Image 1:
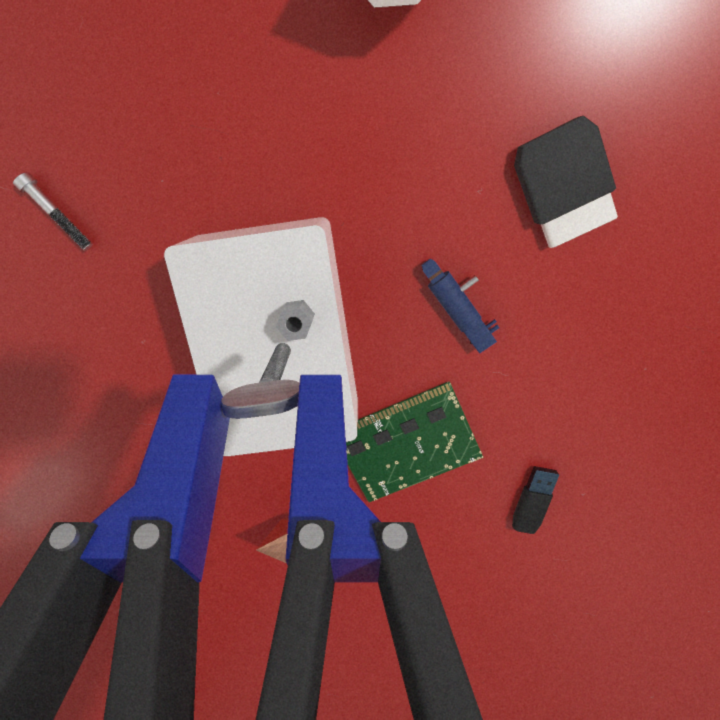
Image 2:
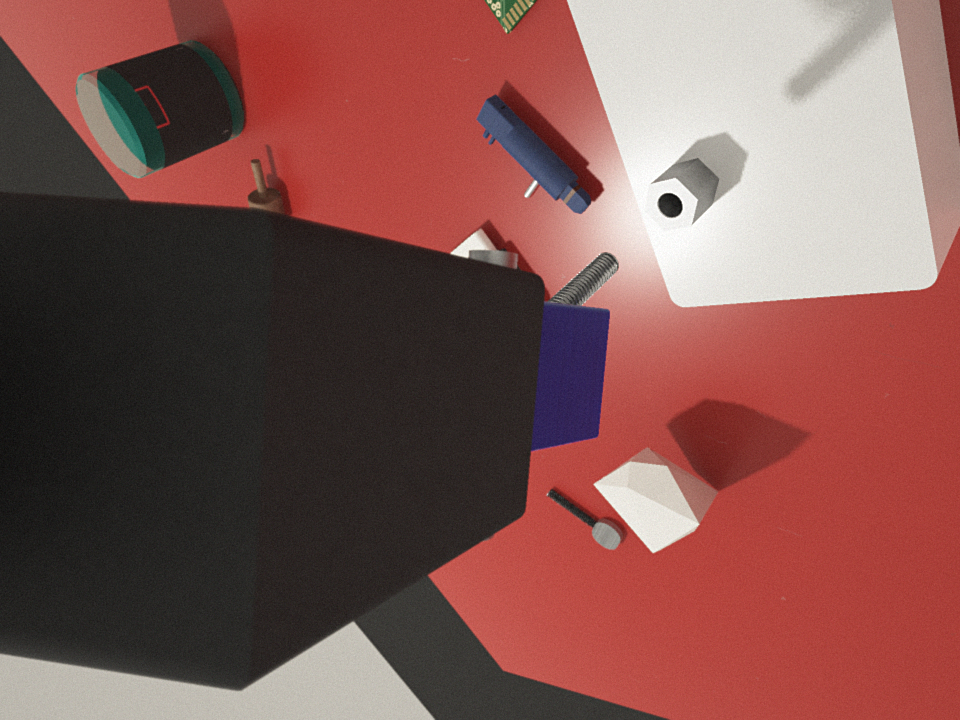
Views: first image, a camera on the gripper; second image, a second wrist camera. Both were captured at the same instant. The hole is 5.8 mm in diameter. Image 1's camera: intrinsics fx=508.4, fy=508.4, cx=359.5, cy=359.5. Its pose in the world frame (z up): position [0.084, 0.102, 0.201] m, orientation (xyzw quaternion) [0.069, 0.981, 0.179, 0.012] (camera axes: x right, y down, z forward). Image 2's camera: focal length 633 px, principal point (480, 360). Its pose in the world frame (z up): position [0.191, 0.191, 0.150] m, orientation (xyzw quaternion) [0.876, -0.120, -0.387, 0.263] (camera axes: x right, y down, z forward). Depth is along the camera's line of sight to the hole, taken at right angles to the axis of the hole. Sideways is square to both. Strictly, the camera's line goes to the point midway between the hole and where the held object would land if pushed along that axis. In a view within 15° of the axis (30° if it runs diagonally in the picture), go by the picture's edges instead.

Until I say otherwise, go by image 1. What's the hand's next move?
It's lined up and straight, so push it straight in.
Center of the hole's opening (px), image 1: (293, 324)
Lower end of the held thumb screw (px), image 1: (283, 350)
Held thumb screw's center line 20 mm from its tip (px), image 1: (272, 374)
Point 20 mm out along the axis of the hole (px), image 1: (286, 342)
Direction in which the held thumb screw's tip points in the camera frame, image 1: [0.00, -0.35, 0.94]
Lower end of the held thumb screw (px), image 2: (608, 262)
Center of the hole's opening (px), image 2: (669, 205)
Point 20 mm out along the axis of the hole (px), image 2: (626, 246)
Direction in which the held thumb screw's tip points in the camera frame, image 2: [0.62, -0.55, 0.56]
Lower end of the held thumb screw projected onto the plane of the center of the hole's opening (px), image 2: (669, 205)
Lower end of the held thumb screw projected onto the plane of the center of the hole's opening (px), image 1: (293, 324)
